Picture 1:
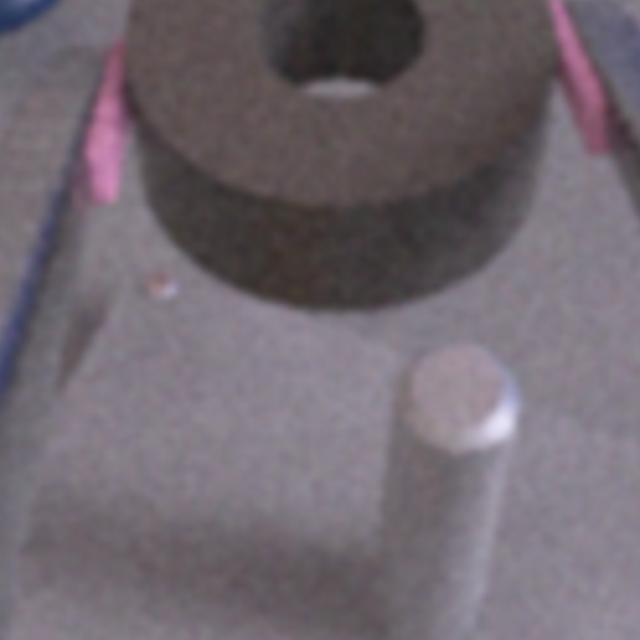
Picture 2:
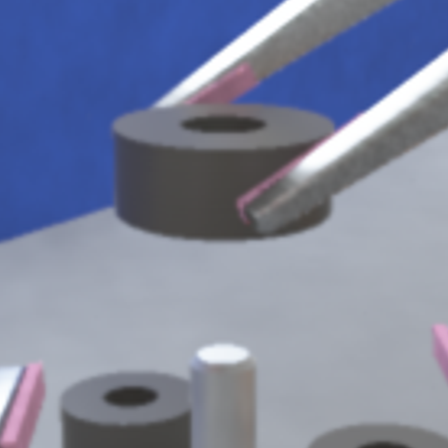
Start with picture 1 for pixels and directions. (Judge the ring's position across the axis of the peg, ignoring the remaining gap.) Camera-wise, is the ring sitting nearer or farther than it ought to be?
farther

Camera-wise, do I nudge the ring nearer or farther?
nearer

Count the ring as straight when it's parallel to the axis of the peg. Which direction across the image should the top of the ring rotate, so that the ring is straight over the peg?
Right

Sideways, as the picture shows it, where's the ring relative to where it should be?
Too far left

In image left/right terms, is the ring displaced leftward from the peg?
Yes
